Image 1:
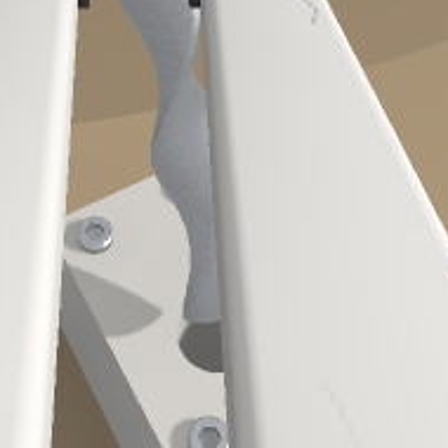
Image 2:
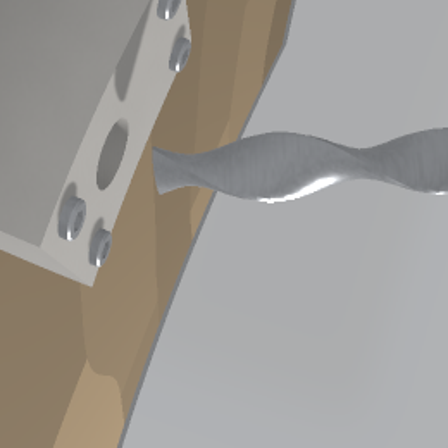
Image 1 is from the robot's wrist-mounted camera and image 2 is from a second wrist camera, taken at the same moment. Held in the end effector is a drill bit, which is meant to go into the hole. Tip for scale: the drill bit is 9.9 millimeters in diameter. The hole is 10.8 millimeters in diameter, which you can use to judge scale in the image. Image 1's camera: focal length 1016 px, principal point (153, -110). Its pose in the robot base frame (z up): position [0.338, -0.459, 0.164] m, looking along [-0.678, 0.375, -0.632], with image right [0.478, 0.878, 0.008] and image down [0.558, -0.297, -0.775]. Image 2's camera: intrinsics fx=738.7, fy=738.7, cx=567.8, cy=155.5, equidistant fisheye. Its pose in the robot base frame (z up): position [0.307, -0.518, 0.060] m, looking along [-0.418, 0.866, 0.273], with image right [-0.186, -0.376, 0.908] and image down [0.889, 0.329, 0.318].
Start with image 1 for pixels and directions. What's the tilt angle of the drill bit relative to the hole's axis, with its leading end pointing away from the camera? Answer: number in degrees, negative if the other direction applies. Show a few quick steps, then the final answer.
Leading end at (218, 308)
30 mm back along its center line: (182, 118)
If it were straight, that would be at (230, 174)
The difference has a component of 60.7 px further from the camera
At about 6.89 px/mm, that's 60.7 / 6.89 = 8.8 mm
Its tail end leans asin(8.8 / 30) = 17° that way, so its leading end points nearer to the camera
So: -17
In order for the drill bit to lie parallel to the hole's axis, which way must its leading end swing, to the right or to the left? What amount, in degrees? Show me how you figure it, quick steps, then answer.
Leading end at (218, 308)
30 mm back along its center line: (182, 118)
If it were straight, that would be at (230, 174)
The difference has a component of 55.4 px to the left
At about 8.38 px/mm, that's 55.4 / 8.38 = 6.6 mm
Its tail end leans asin(6.6 / 30) = 13° that way, so its leading end points to the right
So: Left, 13 degrees
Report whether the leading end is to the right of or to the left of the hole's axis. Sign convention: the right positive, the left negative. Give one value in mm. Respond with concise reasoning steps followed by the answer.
Leading end at (218, 308), hole at (215, 334)
Gap along the axis ≈ 7.2 mm
Pushed straight in, it lands at (215, 335)
Its miss has a component of 0.2 px to the right
Scale that way ≈ 7.27 px/mm
Offset = 0.2 / 7.27 = 0.0 mm
So: 0.0
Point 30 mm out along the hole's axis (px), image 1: (227, 209)
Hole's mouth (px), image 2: (112, 153)
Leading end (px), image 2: (156, 171)
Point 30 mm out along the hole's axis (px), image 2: (307, 222)
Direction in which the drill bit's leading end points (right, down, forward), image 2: [-0.91, 0.03, -0.41]
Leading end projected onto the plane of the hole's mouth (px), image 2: (112, 154)
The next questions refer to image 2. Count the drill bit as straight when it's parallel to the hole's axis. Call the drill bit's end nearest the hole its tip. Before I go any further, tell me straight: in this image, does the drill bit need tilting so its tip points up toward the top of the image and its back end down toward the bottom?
Yes
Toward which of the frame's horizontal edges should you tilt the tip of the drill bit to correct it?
Toward the top edge
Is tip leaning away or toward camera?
toward
